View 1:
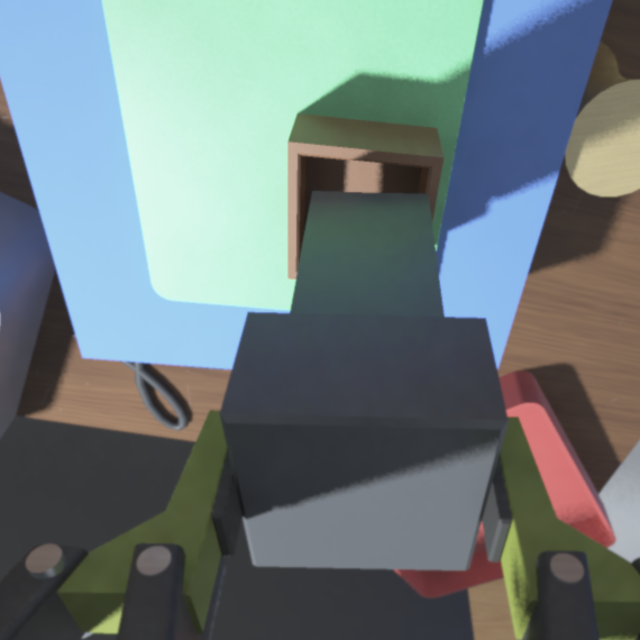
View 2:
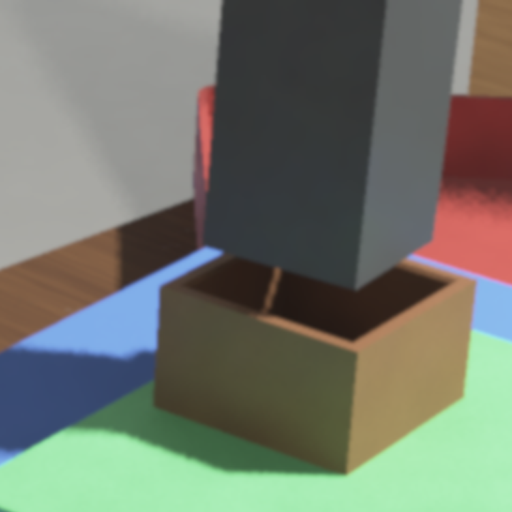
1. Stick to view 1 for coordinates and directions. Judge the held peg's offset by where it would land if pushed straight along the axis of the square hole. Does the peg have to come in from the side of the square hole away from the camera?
Yes
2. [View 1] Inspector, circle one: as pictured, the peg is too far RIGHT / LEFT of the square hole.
Right
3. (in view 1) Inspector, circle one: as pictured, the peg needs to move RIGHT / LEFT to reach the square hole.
Left
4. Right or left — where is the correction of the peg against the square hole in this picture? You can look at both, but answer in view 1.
Left
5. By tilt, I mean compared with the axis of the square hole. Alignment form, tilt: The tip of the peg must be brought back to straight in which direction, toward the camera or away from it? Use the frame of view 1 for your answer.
The tip must be brought back 2° away from the camera.
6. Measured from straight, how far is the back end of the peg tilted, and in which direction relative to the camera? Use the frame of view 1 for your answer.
2°, away from the camera
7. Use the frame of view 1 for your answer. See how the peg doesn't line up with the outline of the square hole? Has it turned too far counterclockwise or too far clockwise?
counterclockwise
